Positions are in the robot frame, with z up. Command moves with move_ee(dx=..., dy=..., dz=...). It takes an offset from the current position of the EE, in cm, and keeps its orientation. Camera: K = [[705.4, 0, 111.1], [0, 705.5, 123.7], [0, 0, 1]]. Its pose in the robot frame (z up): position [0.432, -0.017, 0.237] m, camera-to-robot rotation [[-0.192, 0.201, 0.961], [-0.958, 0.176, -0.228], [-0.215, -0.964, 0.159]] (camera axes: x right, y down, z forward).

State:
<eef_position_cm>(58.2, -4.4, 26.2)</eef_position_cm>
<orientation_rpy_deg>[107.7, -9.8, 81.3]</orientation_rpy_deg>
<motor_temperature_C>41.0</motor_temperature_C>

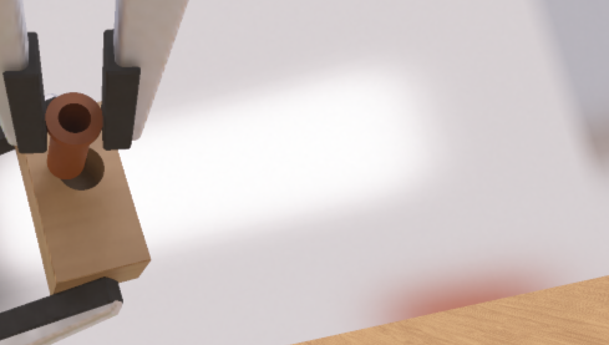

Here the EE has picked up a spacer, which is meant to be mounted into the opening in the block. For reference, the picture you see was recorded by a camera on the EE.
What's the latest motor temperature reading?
41.0 C

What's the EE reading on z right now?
26.2 cm

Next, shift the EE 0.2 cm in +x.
move_ee(dx=0.2, dy=0.0, dz=0.0)

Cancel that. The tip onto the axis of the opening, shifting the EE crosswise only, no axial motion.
move_ee(dx=0.0, dy=-0.4, dz=-0.1)
